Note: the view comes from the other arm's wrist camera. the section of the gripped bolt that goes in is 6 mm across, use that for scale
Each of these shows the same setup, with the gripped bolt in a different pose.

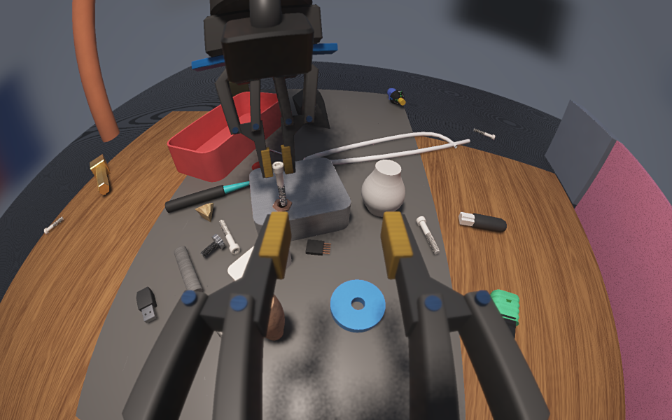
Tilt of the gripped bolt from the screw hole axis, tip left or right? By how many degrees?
1 degree right

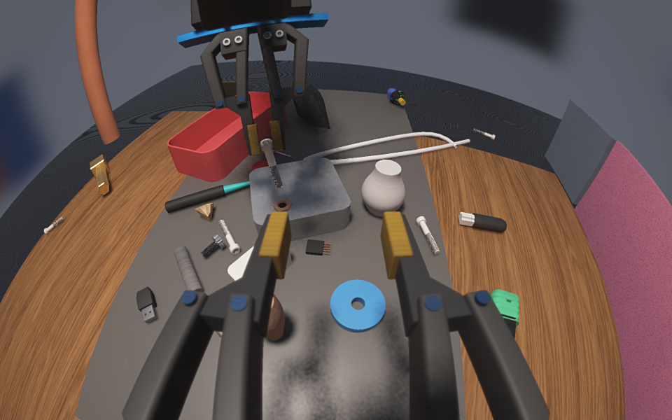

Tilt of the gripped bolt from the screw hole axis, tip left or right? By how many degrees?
7 degrees right

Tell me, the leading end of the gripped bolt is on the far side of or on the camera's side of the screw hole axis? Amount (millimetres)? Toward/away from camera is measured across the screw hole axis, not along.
4.6 mm to the camera's side

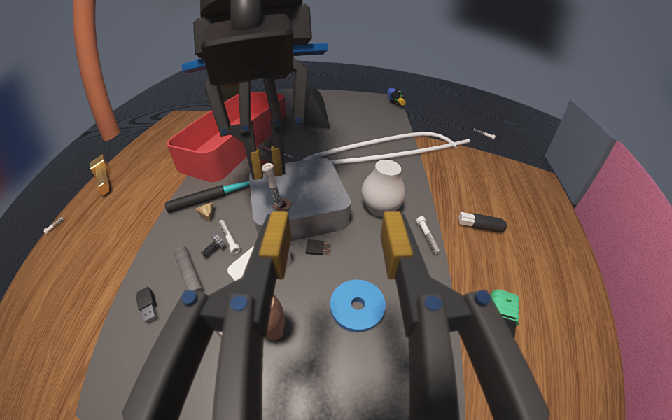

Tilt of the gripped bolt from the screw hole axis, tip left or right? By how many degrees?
6 degrees right

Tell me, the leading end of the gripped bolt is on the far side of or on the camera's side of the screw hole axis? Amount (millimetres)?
0.4 mm to the camera's side

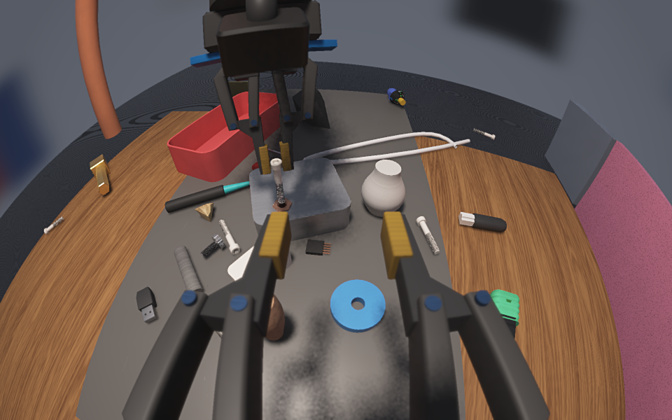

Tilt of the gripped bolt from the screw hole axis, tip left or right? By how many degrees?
0 degrees

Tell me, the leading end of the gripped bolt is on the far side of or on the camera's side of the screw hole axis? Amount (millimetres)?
0.1 mm to the far side

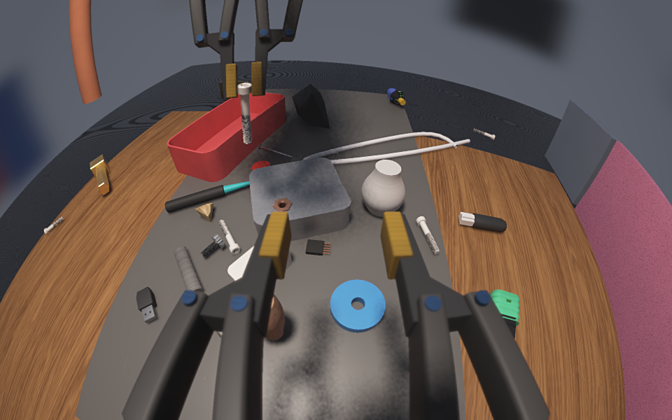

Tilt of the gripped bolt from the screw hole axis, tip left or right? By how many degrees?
5 degrees left

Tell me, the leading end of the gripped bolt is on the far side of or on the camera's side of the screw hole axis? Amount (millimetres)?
1.9 mm to the camera's side

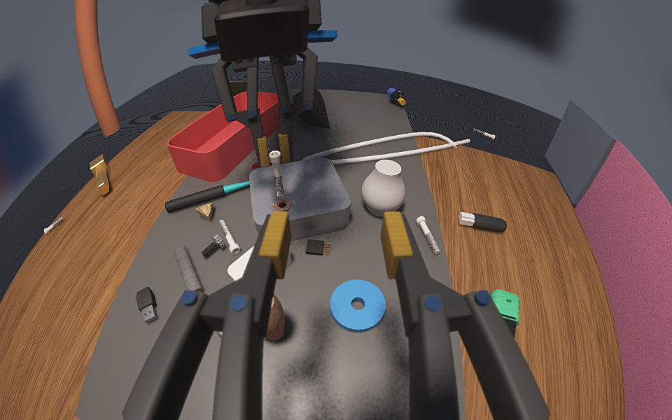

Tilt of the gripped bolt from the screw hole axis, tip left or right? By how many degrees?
0 degrees

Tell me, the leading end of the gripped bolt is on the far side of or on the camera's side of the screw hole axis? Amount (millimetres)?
0.0 mm

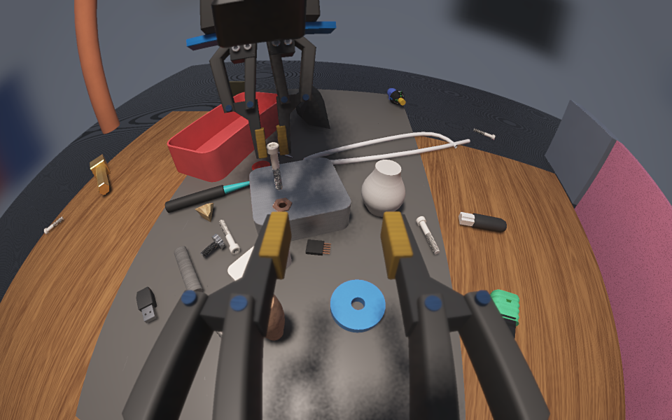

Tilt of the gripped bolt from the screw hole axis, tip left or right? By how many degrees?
1 degree right

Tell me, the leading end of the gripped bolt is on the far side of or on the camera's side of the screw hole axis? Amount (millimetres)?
1.9 mm to the far side

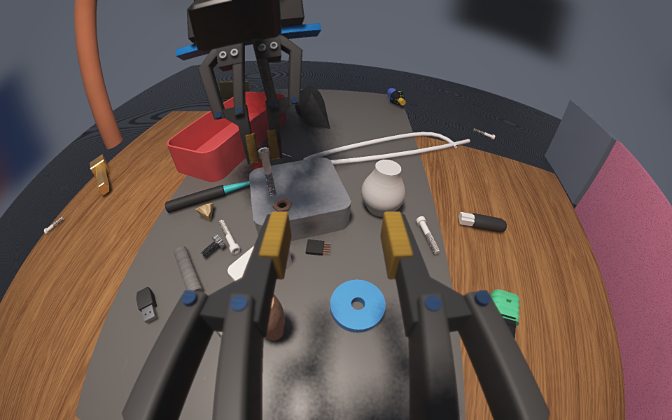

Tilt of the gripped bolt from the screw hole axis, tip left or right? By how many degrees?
2 degrees right

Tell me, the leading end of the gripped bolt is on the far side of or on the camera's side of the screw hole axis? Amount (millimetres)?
2.6 mm to the camera's side
